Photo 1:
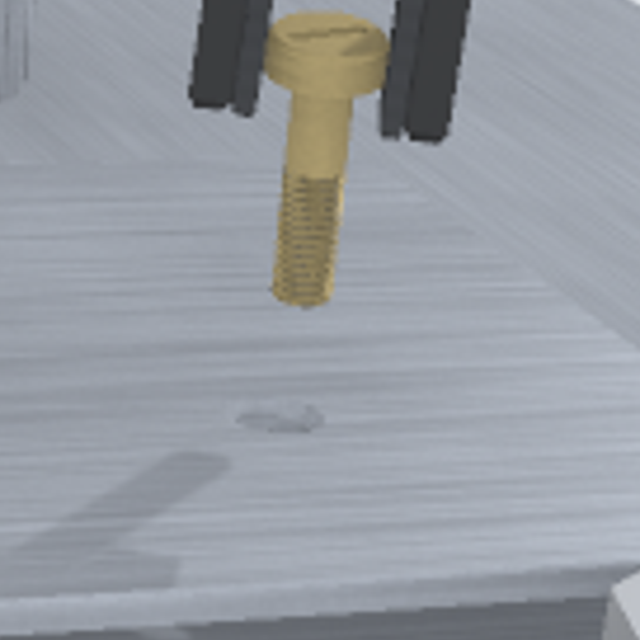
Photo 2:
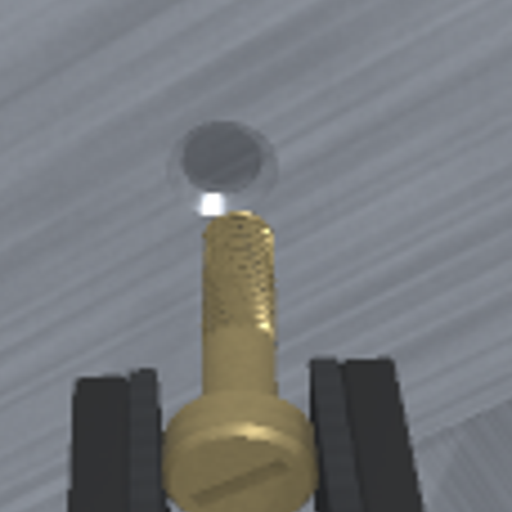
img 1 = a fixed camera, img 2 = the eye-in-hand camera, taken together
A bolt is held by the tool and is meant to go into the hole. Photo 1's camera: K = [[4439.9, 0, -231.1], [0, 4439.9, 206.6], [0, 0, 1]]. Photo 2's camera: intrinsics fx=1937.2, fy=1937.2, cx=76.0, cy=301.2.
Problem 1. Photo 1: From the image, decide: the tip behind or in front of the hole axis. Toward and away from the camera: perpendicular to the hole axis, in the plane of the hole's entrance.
Behind
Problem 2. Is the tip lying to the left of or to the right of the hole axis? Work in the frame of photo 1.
Right
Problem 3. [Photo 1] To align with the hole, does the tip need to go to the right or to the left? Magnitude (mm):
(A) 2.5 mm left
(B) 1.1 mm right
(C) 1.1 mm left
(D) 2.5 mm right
C
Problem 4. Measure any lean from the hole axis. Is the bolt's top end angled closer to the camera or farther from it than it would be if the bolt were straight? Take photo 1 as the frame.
It's angled closer to the camera.
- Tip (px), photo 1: x=301, y=294
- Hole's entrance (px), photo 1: x=273, y=413
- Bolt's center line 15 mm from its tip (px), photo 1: x=316, y=151
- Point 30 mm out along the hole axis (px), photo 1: x=315, y=116
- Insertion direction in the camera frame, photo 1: [-0.10, 0.94, 0.32]
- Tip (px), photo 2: x=238, y=236
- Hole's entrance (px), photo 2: x=222, y=169
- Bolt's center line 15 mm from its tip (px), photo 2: x=239, y=365
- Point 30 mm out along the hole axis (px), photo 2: x=232, y=379
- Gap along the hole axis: 12.1 mm
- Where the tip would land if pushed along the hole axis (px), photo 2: x=234, y=159
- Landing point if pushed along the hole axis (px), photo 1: x=284, y=412
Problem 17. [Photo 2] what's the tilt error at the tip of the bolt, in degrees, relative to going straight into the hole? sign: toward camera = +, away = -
+8°
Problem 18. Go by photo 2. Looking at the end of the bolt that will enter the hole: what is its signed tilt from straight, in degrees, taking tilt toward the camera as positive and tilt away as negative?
8°
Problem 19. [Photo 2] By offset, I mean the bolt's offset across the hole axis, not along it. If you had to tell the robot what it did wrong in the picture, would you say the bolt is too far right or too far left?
I'd say it's too far right.
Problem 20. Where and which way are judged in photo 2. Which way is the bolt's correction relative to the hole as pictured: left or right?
Left
